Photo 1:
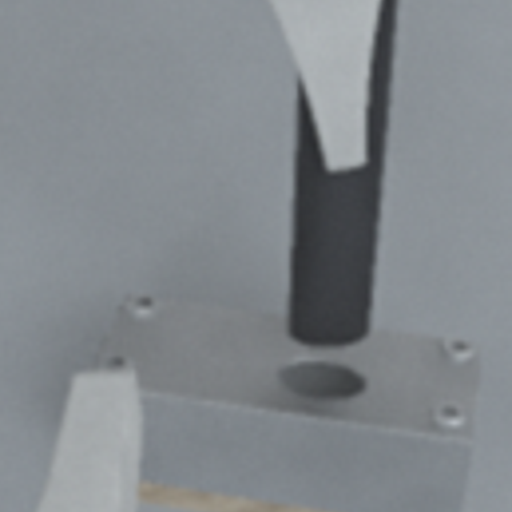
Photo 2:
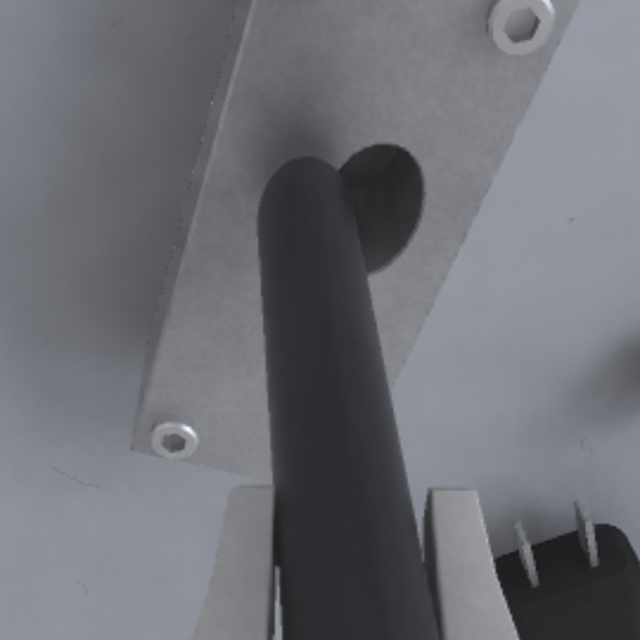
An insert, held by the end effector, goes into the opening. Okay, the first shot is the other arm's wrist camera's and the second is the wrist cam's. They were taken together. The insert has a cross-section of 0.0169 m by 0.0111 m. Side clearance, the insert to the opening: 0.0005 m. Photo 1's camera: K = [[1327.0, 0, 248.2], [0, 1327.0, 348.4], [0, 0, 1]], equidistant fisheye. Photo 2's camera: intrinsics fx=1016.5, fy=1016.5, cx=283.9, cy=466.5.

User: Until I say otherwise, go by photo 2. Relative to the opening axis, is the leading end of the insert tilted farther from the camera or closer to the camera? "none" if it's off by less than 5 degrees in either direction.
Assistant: none
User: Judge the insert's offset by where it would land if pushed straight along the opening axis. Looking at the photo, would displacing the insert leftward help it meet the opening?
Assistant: No
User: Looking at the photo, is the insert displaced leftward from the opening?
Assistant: Yes
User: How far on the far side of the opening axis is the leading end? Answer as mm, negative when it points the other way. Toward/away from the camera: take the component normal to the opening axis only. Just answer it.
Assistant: -3
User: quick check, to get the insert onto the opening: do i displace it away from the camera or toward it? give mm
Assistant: away from the camera, 3 mm
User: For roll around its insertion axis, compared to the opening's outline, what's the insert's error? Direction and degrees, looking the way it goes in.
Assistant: Counterclockwise 17.9°
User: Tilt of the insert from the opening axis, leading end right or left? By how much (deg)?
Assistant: left, 2.7 degrees
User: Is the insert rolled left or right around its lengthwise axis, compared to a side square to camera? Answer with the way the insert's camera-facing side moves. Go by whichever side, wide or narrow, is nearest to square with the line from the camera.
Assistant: right
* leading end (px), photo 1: (328, 332)
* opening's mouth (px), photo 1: (321, 378)
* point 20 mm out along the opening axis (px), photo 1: (327, 296)
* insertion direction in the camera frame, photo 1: [-0.02, 0.80, 0.60]
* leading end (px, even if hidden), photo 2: (305, 223)
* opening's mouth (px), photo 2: (368, 214)
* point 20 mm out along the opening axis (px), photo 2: (380, 309)
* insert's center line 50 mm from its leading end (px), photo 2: (347, 551)
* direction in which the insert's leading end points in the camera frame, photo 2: [-0.05, -0.69, 0.72]
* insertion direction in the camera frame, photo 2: [0.00, -0.68, 0.73]
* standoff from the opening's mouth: 6 mm
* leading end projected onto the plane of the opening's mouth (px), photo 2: (304, 198)
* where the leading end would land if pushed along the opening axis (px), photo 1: (326, 355)
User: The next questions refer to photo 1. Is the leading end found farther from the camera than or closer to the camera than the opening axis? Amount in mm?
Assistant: farther, 8 mm
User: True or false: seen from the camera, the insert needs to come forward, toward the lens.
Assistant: True
